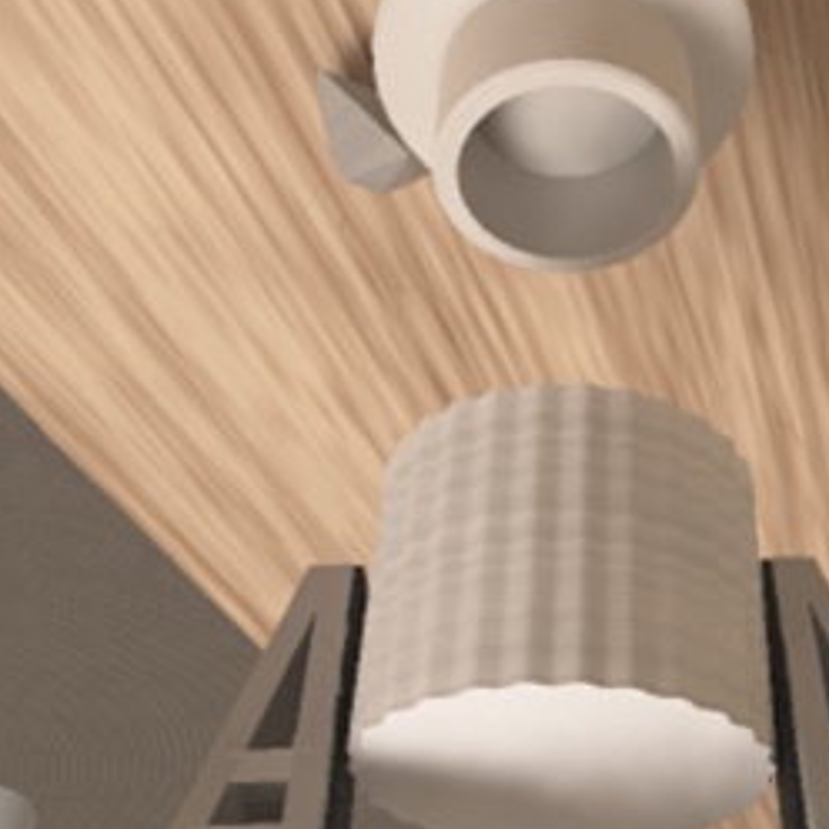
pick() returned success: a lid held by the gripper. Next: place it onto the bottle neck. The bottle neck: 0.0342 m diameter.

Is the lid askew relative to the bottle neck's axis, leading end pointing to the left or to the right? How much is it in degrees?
Right, 2 degrees
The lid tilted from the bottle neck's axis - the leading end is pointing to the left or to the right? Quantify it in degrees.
Right, 2 degrees
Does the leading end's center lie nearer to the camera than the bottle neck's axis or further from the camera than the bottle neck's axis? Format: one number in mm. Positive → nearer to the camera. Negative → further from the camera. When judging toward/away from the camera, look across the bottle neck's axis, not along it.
-7
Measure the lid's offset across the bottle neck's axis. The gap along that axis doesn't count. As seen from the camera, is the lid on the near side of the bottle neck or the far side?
far
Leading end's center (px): (569, 498)
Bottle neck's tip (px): (567, 178)
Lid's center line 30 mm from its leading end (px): (562, 761)
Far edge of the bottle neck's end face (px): (568, 272)
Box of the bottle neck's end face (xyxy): [437, 68, 694, 272]
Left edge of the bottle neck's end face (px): (438, 179)
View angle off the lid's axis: 56 degrees
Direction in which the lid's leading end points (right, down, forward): [0.00, -0.80, 0.60]
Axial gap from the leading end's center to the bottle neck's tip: 45 mm
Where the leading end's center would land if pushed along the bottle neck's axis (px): (565, 219)
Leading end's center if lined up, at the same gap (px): (572, 459)
